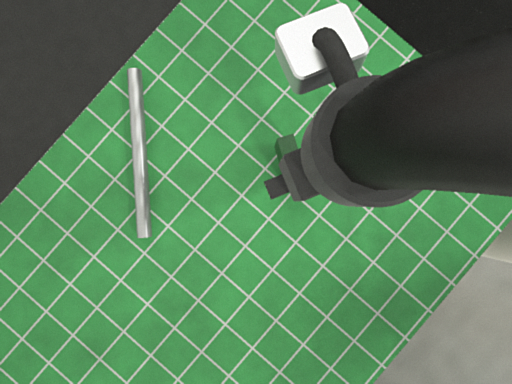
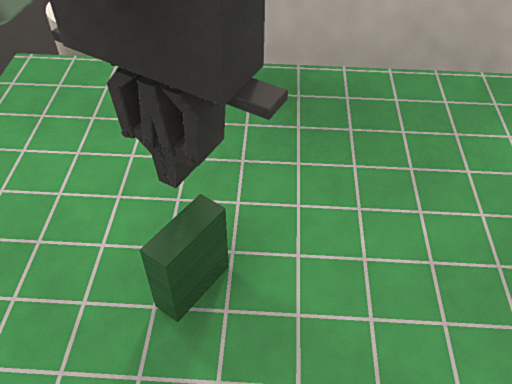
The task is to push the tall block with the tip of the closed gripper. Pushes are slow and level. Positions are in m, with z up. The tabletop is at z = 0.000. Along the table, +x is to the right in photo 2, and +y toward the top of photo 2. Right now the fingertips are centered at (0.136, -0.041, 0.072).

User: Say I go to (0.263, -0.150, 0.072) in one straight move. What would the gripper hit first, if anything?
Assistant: Nothing
